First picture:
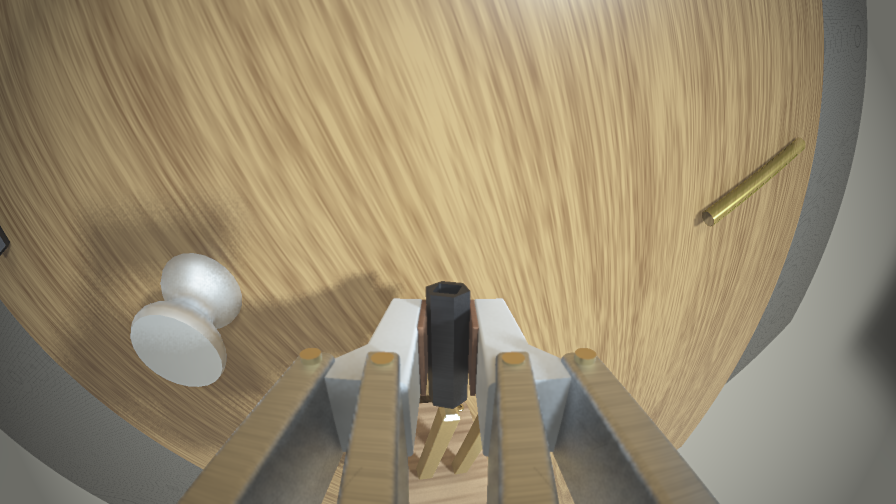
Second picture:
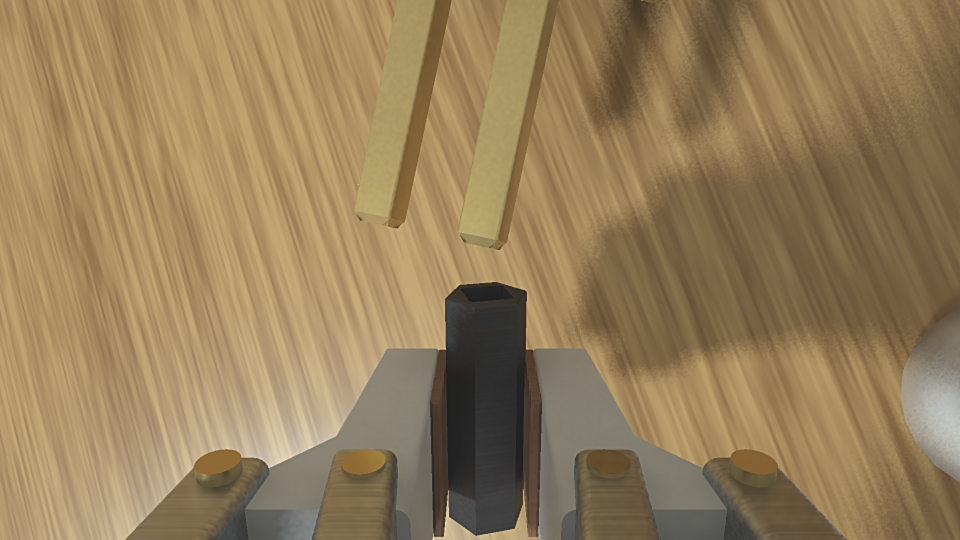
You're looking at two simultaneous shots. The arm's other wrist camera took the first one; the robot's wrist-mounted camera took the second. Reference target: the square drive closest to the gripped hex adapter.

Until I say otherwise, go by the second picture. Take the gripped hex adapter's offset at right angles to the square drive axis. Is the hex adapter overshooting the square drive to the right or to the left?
right
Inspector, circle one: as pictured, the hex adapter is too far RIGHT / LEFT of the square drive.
Right
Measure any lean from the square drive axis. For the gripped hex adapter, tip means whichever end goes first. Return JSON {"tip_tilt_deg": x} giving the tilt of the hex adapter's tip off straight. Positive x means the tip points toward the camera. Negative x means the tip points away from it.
{"tip_tilt_deg": 15}
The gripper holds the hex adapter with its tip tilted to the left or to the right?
The tip is tilted to the left.
